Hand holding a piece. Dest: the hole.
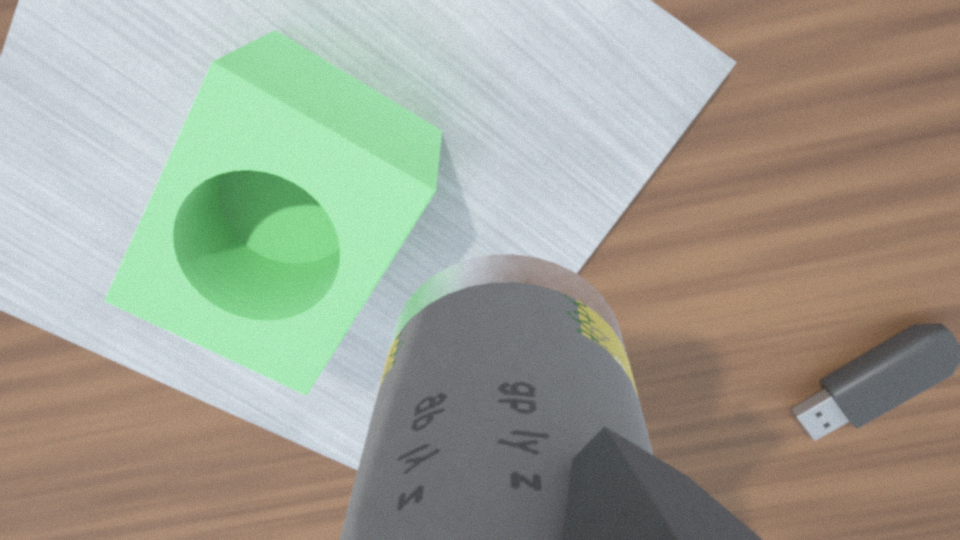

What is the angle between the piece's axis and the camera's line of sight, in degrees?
34.6

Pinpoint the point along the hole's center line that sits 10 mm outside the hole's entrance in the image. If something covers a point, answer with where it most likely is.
(242, 271)

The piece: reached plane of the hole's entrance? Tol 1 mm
no

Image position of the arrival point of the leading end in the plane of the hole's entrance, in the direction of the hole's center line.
(492, 222)

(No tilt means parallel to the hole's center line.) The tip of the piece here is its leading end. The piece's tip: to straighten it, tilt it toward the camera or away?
Away, by 3.4°.

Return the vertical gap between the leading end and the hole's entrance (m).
0.045

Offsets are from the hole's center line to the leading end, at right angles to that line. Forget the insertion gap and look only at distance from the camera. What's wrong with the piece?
Too close to the camera.

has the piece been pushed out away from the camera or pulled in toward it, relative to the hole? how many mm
pulled in toward the camera, 19 mm

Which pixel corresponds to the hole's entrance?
(257, 249)

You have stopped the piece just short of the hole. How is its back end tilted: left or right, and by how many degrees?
Left, 2.2°

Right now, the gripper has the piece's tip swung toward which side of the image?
Right

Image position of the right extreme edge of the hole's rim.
(337, 271)

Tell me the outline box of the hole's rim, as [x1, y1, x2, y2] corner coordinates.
[172, 170, 339, 320]

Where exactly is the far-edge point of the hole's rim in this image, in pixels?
(242, 317)

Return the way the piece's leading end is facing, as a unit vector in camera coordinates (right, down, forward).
[0.03, -0.47, 0.88]

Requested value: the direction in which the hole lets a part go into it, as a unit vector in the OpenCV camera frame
[-0.02, -0.43, 0.90]

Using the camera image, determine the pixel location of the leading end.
(506, 347)

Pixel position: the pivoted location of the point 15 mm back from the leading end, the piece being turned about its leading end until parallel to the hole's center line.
(514, 418)
